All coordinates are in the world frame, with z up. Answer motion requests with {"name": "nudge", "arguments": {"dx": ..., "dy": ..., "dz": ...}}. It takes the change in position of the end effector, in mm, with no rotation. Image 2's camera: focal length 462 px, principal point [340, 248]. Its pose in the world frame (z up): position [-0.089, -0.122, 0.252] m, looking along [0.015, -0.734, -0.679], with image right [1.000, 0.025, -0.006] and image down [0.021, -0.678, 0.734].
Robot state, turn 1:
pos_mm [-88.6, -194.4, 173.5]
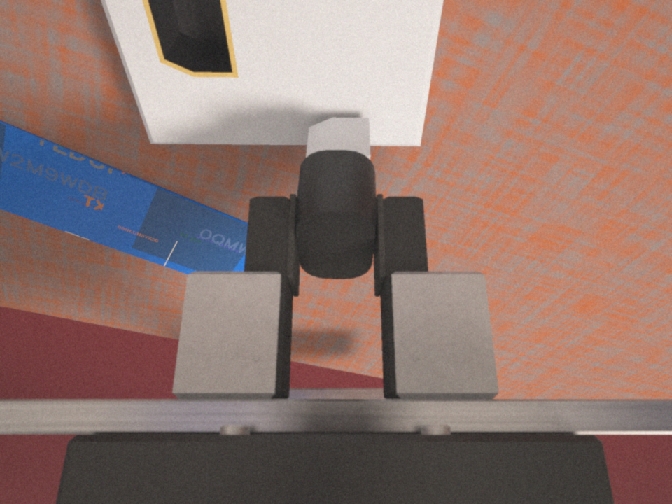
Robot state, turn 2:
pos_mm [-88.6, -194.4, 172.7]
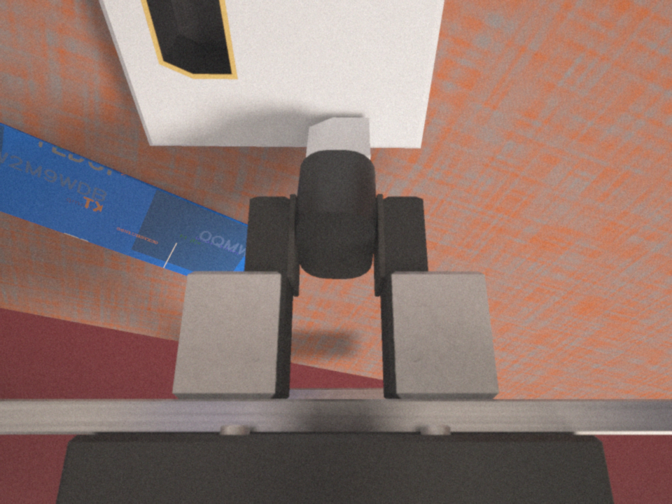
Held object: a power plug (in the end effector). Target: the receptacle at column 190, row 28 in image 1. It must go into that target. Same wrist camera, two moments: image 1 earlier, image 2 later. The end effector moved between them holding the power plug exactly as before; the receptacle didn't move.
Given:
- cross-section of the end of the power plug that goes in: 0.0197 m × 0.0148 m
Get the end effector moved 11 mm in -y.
{"name": "nudge", "arguments": {"dx": 0.0, "dy": -11.0, "dz": 0.0}}
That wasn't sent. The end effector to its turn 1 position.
{"name": "nudge", "arguments": {"dx": 0.0, "dy": 0.0, "dz": 0.8}}
